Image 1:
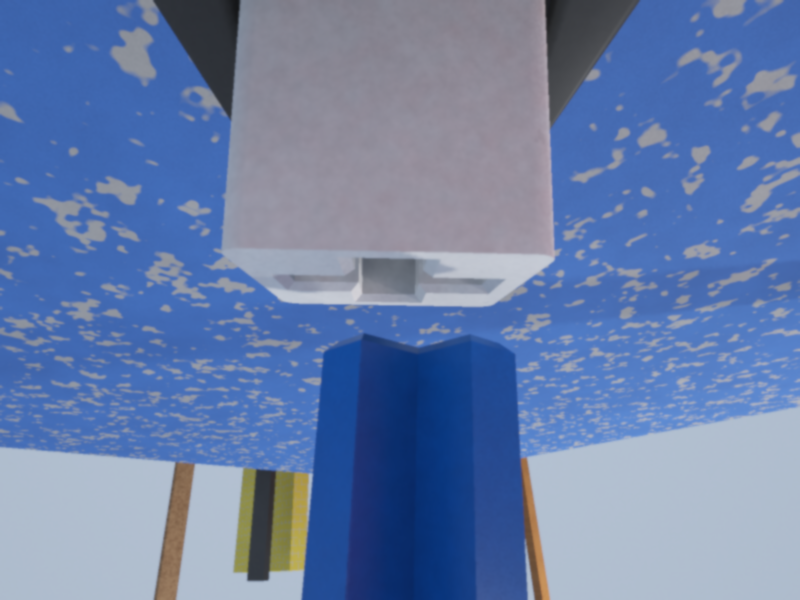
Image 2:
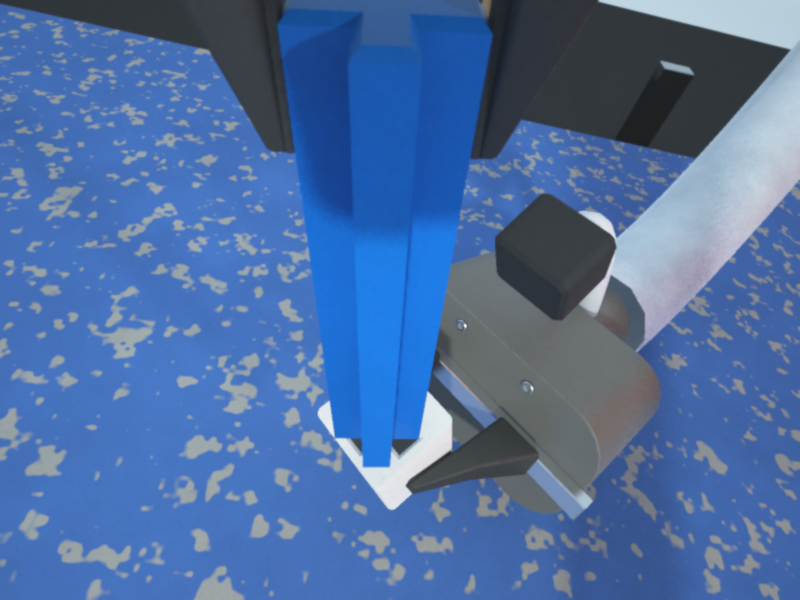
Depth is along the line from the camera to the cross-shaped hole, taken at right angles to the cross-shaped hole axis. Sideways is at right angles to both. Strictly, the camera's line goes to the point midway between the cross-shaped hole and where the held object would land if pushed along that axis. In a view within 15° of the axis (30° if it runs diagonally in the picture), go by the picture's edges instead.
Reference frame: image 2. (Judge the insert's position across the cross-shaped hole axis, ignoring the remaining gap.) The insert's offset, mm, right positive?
-3.0 mm
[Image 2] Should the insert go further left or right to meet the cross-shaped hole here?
right
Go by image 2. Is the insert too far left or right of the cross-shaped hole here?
left
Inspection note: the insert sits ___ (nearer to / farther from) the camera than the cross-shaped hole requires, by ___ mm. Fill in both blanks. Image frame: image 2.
Nearer to, 5.1 mm
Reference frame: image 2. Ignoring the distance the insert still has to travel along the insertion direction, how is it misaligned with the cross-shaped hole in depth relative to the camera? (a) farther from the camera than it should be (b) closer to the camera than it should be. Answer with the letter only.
b
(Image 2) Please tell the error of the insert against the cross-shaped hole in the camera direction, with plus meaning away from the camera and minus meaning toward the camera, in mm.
-5.1 mm
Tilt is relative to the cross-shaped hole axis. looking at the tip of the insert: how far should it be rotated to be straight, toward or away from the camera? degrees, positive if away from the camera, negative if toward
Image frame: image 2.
+5°
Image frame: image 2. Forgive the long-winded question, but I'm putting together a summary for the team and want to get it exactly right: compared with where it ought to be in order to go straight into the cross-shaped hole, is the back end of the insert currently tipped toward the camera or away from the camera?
Away
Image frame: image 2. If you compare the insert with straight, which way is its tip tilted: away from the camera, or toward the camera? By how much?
Toward the camera, 5 degrees
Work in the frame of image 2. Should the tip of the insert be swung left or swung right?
It should be swung right.
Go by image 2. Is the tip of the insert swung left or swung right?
It's swung left.
